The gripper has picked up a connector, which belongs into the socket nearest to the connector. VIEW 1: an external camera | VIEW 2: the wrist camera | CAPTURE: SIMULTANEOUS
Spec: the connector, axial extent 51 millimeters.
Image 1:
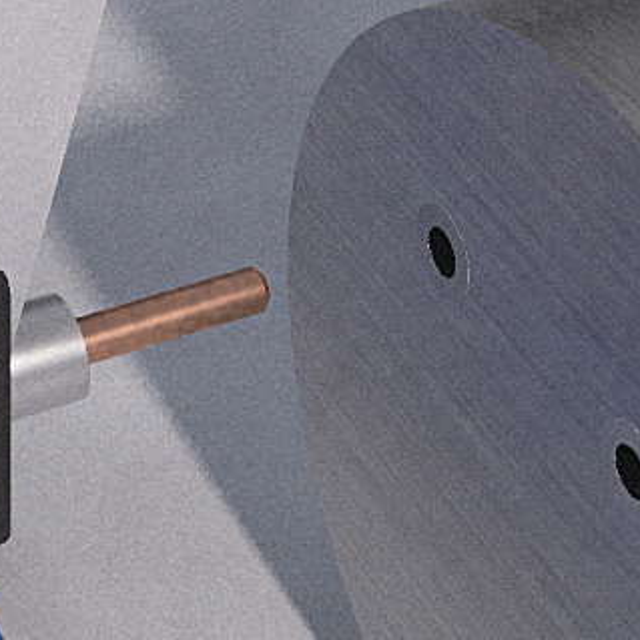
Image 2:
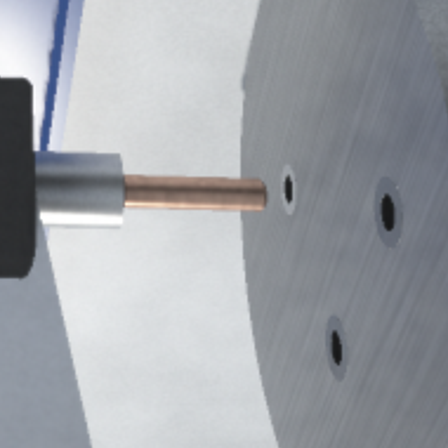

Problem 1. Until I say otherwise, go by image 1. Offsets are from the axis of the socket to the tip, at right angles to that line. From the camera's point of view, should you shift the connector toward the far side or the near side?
The near side
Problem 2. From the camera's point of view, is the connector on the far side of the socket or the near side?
The far side
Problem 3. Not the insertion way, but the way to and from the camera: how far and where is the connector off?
2 mm too far from the camera
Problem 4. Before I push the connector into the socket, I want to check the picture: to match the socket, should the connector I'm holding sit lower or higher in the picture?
lower
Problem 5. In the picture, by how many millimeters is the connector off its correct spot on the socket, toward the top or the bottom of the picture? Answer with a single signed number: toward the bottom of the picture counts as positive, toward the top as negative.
-2 mm
